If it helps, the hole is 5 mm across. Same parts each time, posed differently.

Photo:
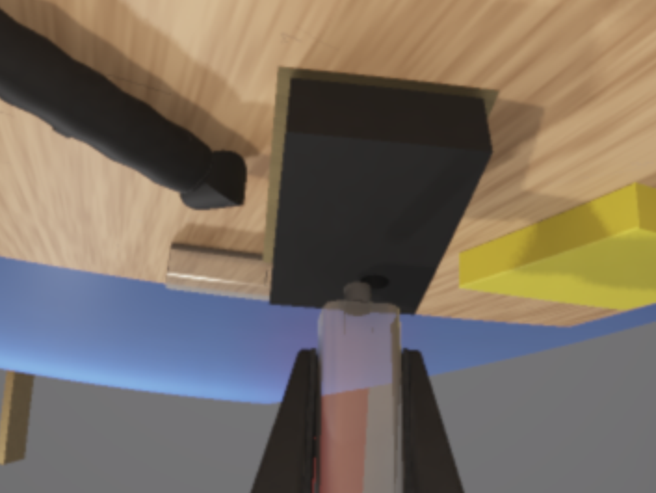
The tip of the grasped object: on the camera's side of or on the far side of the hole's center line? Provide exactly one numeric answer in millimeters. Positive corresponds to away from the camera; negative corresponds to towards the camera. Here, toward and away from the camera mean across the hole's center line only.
-2.7
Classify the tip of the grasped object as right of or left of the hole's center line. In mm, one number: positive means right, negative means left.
-2.8
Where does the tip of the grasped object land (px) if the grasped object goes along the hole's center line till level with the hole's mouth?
[357, 274]
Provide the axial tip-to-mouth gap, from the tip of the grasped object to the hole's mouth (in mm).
2.5

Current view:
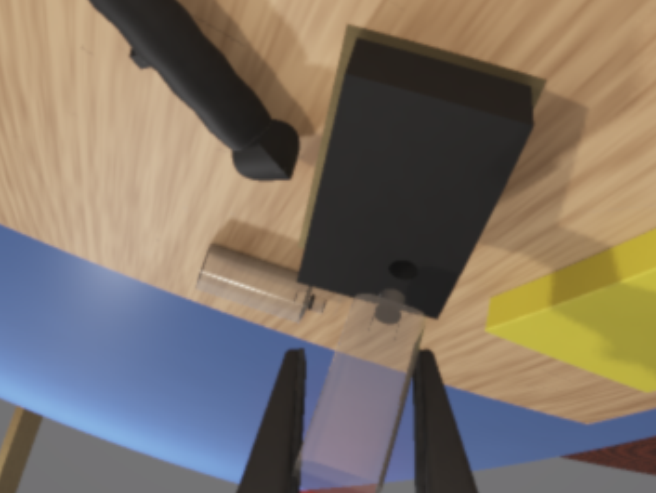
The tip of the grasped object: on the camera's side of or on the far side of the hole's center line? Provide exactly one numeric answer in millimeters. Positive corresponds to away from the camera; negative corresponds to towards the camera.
1.2
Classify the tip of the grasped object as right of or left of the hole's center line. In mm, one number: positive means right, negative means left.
-1.0
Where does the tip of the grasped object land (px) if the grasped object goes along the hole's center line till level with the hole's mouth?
[396, 273]
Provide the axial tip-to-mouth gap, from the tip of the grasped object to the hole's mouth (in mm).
5.2
